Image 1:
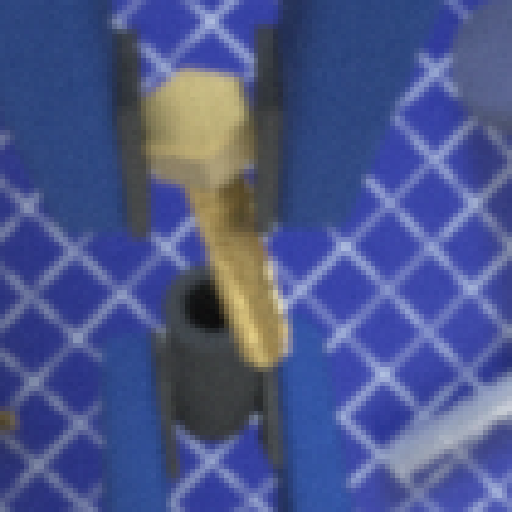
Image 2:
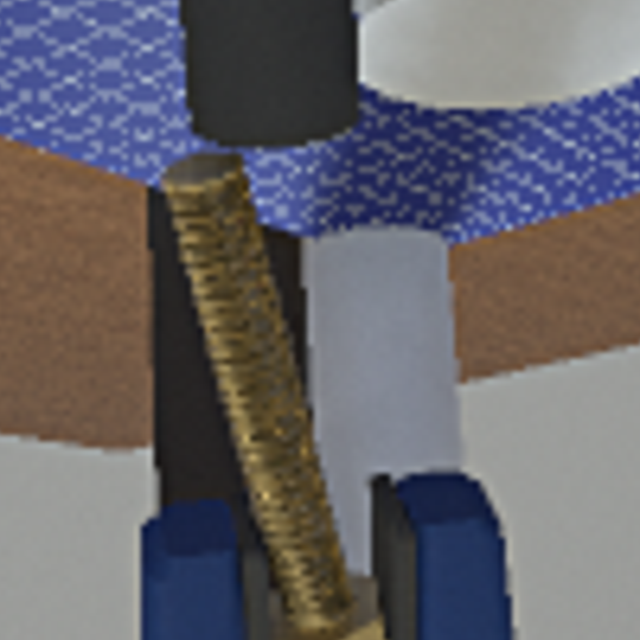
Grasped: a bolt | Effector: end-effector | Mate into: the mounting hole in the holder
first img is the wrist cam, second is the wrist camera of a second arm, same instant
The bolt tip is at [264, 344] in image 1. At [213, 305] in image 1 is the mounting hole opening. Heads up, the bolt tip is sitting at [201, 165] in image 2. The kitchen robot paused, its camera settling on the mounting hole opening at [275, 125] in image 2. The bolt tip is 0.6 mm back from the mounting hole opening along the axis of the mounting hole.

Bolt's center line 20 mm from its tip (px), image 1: [238, 255]
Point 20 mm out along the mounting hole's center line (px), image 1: [212, 219]
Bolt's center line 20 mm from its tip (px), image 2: [267, 412]
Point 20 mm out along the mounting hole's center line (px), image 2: [290, 378]
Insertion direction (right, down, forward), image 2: [-0.06, -0.94, -0.32]
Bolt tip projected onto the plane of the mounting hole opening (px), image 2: [200, 156]
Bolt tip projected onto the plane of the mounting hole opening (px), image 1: [264, 347]
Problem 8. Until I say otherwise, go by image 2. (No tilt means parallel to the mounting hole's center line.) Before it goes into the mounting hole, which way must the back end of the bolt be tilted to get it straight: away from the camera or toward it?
The back end must be tilted 4° toward the camera.
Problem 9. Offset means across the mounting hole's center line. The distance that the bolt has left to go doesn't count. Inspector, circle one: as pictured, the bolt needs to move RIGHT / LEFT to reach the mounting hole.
Right
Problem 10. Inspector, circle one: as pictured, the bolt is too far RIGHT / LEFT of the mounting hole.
Left
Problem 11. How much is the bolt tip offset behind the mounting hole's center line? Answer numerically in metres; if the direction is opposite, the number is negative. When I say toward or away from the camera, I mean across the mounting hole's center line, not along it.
-0.0062
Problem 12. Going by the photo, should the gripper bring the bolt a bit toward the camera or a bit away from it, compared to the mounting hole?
A bit away from the camera, 6.2 mm.
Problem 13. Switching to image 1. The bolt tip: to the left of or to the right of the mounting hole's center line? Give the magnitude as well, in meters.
0.0063 m right
